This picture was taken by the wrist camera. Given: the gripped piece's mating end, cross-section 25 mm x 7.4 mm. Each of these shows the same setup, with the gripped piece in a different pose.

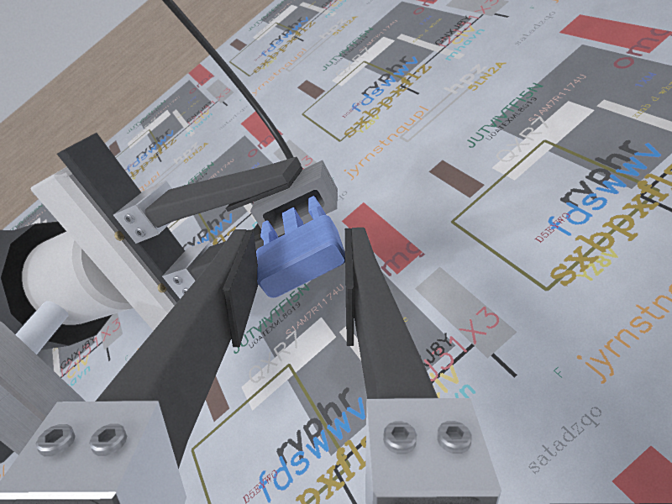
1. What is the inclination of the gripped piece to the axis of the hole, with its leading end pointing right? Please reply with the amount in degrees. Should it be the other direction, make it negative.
-11.2
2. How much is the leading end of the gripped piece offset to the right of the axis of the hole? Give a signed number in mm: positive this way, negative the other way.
0.2
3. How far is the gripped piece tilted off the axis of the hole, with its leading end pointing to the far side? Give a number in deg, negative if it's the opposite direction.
-2.8
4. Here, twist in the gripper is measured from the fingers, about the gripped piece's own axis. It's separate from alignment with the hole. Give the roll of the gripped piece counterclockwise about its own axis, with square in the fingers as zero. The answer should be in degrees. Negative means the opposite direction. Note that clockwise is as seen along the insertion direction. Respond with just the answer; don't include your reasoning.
24.7
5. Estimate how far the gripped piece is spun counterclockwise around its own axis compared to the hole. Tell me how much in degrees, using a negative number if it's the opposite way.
0.0

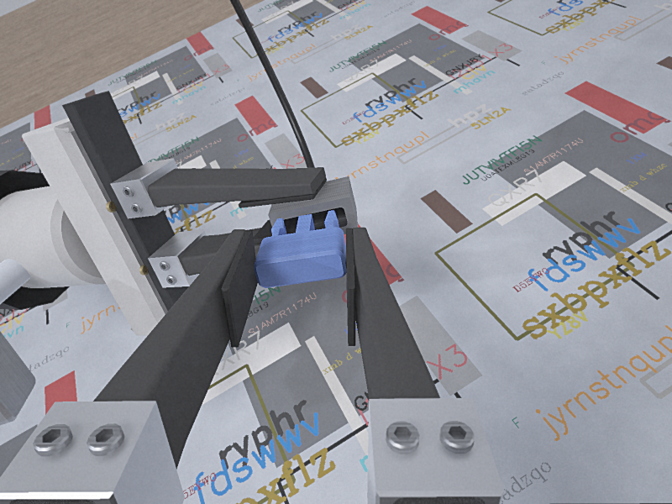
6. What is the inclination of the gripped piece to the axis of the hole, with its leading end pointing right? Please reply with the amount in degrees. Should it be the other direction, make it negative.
0.1
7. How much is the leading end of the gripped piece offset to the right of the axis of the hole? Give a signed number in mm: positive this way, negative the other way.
-2.4
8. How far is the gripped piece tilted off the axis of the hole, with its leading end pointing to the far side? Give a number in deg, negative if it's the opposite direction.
0.0
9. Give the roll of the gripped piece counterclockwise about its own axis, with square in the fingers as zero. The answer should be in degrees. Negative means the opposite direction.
8.2
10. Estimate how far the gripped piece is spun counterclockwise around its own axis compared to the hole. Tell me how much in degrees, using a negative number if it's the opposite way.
-4.0

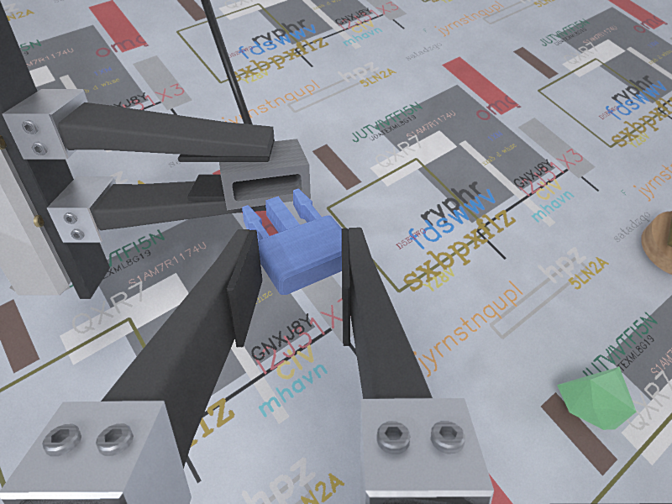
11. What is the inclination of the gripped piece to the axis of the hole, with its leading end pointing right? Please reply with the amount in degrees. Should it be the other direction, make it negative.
-15.1
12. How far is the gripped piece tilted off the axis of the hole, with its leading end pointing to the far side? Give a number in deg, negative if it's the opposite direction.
-13.6
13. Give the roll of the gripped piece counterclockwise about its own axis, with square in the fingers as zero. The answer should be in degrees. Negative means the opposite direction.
-6.5
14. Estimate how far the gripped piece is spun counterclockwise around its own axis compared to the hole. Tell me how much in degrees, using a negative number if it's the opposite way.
0.0

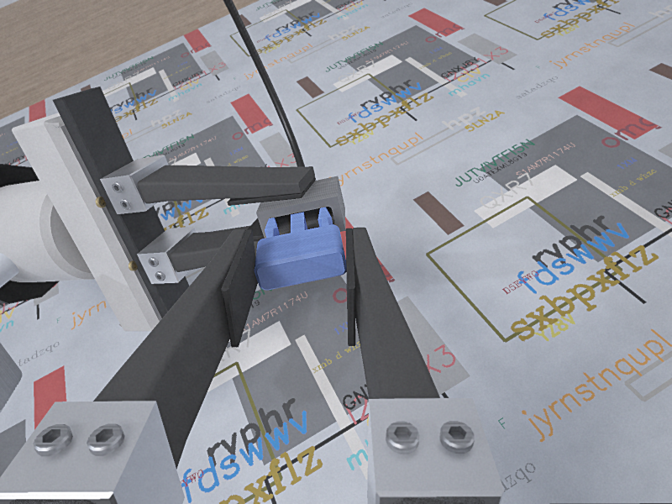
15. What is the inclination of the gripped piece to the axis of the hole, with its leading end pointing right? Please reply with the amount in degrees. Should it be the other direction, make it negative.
-5.8
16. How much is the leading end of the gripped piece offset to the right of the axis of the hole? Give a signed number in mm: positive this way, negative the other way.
-0.8
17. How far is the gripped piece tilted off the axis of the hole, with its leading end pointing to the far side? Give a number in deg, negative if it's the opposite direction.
-0.4
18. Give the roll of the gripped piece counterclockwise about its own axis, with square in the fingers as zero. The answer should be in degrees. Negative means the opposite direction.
9.0
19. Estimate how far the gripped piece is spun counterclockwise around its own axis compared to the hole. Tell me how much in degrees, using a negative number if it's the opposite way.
-2.1

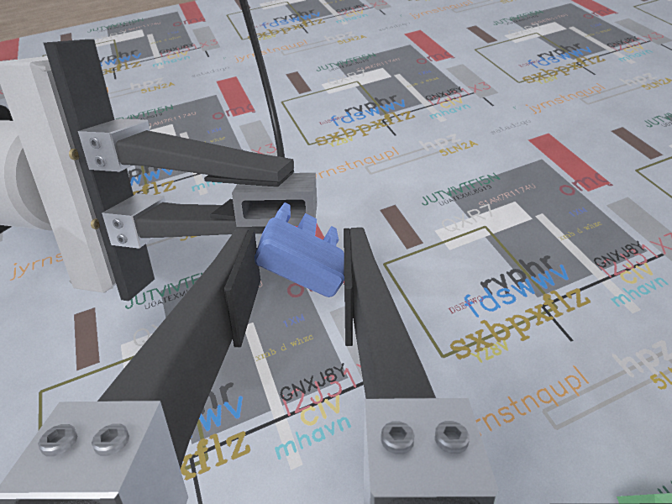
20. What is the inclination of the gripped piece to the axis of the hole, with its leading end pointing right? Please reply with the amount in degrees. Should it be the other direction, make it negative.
0.1
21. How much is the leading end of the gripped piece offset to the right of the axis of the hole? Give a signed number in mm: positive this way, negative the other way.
13.8
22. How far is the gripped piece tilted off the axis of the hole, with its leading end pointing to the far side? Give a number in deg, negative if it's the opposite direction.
-0.3
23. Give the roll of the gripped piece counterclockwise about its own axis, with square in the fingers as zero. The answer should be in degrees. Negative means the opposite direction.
-30.0
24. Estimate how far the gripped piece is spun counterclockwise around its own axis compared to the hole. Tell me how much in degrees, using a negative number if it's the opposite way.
-30.0

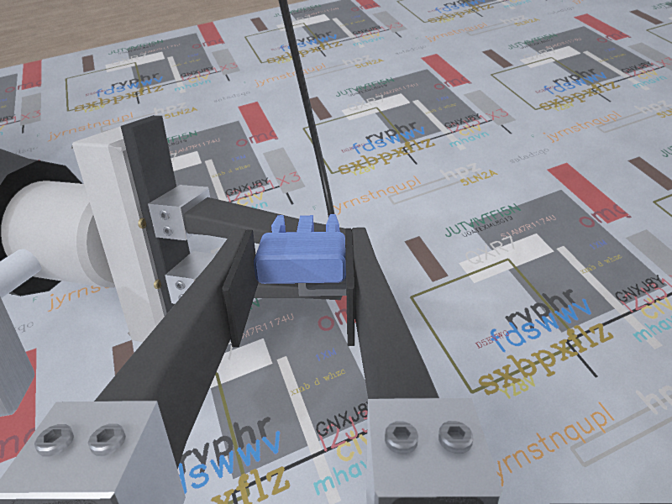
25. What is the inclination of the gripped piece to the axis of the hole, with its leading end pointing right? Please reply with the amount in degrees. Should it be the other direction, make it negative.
0.0
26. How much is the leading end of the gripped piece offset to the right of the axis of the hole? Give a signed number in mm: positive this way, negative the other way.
-13.2
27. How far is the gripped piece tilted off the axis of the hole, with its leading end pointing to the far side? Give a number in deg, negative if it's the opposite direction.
0.0
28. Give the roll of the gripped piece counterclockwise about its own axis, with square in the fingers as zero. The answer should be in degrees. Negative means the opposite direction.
0.0
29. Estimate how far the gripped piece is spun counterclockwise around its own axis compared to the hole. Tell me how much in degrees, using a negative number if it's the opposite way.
0.0

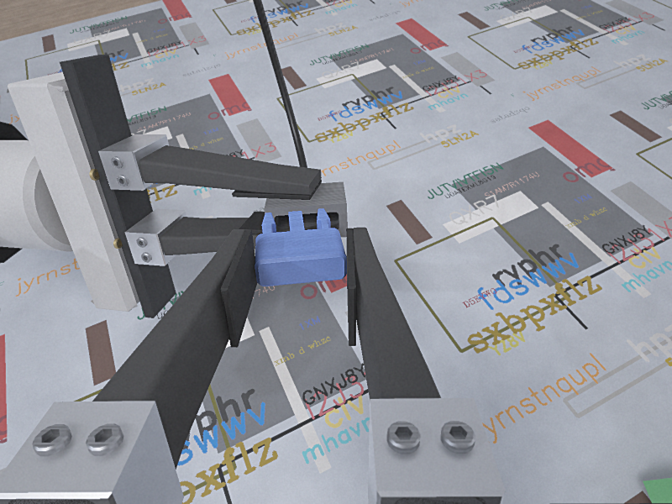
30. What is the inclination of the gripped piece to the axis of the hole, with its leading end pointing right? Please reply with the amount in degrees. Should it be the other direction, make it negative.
-5.5
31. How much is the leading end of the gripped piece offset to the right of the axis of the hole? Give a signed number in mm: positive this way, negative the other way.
-4.6
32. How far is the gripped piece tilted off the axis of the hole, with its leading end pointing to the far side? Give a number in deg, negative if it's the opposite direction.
-1.7
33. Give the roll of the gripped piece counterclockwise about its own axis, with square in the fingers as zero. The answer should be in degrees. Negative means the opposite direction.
-0.3
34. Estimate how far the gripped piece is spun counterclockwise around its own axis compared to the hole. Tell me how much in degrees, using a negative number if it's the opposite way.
-1.8
